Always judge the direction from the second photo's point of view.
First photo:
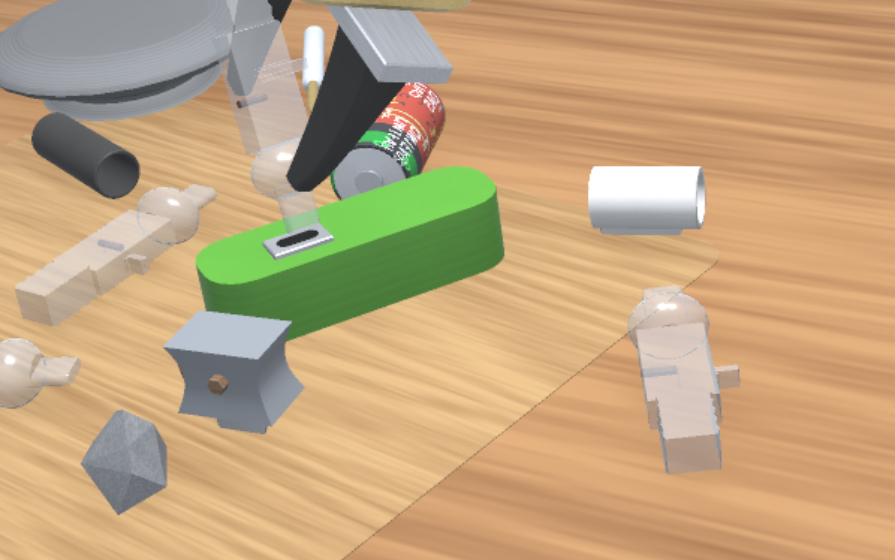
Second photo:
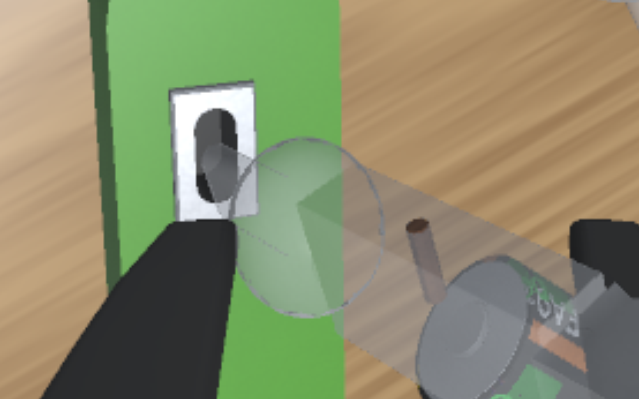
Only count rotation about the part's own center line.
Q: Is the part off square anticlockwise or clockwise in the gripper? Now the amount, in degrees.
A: anticlockwise, 17°
